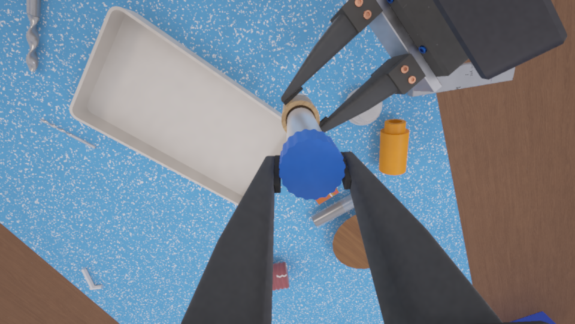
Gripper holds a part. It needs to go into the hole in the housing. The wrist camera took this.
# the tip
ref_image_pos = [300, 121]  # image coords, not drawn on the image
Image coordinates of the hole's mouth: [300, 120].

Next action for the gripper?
It's lined up and straight, so slide it straight in.
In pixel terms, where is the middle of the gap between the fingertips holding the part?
[308, 157]
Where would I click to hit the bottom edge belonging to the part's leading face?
[300, 133]
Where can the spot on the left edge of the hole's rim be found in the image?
[285, 120]
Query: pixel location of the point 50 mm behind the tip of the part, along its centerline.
[306, 146]
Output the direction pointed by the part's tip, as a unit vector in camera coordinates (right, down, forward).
[-0.01, -0.35, 0.94]
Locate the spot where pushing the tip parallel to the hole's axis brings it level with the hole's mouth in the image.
[300, 120]
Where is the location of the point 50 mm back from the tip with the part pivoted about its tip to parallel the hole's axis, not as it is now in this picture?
[306, 146]
